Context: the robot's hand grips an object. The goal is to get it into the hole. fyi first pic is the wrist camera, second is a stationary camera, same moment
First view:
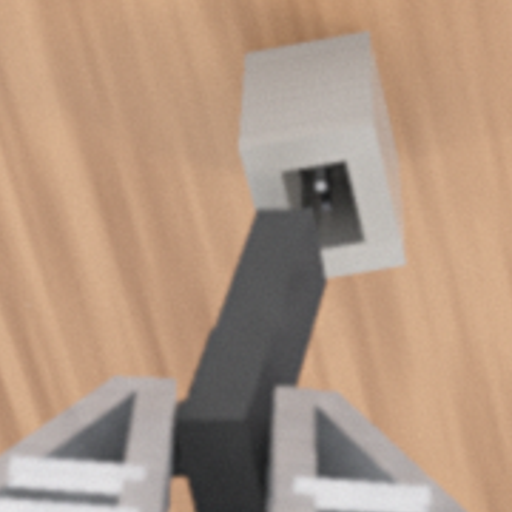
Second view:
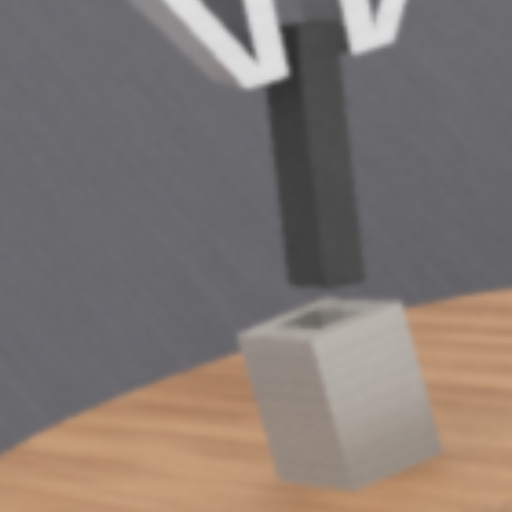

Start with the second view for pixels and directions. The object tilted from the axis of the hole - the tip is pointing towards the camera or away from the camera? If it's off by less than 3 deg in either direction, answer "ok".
Towards

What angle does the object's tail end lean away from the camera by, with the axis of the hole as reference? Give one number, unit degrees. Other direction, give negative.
5.5

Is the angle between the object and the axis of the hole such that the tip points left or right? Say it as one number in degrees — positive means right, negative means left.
-9.1

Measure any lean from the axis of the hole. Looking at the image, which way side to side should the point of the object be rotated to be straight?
Right

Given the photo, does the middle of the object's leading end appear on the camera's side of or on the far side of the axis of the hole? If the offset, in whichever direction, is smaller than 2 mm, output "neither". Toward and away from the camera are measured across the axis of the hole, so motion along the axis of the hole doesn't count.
Far side
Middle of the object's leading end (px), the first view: (292, 243)
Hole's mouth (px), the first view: (323, 207)
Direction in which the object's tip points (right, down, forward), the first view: [0.22, -0.43, 0.88]
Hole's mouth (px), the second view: (318, 318)
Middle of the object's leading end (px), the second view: (326, 284)
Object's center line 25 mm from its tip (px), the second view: (297, 28)
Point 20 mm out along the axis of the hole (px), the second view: (262, 121)
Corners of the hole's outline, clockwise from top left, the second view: (274, 326), (317, 308), (362, 311), (318, 329)
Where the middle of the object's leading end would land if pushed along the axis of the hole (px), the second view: (333, 309)
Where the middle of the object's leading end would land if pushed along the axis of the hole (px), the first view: (293, 225)
